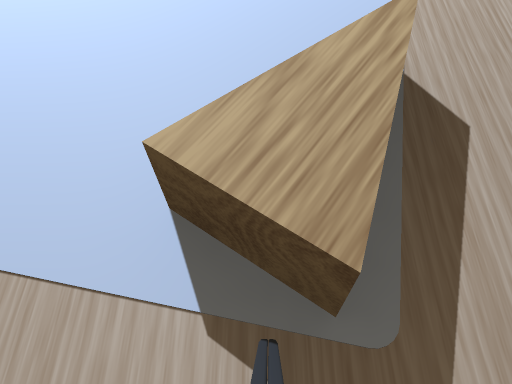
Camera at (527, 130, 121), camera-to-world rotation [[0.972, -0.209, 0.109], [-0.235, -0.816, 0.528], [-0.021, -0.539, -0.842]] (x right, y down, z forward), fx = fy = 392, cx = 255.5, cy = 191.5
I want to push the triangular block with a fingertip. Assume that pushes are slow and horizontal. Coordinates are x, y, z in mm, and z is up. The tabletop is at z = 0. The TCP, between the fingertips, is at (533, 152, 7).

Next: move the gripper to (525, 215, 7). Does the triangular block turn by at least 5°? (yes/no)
yes

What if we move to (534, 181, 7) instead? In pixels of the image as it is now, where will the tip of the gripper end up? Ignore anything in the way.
(248, 250)

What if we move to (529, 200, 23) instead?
(215, 176)
